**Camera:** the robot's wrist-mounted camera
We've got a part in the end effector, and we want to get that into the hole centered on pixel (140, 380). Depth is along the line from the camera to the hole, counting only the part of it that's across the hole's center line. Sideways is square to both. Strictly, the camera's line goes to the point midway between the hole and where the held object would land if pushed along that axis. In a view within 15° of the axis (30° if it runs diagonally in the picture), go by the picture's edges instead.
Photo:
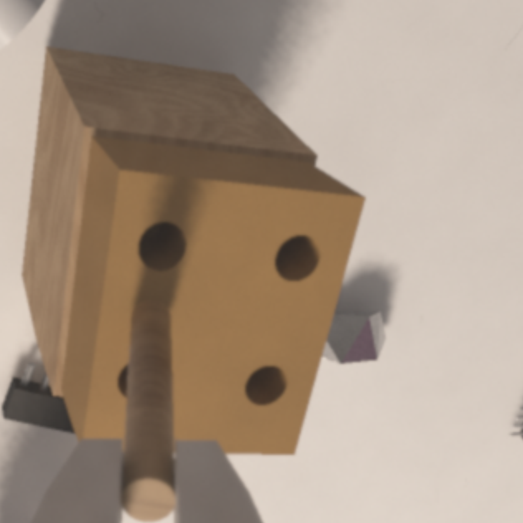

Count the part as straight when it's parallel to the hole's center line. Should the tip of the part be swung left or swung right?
It should be swung left.
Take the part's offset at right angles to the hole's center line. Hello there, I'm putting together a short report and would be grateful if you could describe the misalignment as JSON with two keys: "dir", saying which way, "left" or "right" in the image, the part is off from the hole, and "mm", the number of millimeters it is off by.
{"dir": "right", "mm": 9.9}
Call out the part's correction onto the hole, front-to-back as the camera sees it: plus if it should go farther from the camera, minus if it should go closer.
+14.4 mm
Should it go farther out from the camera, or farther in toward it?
Farther out from the camera, 14.4 mm.
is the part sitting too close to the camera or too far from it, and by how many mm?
too close to the camera, 14.4 mm
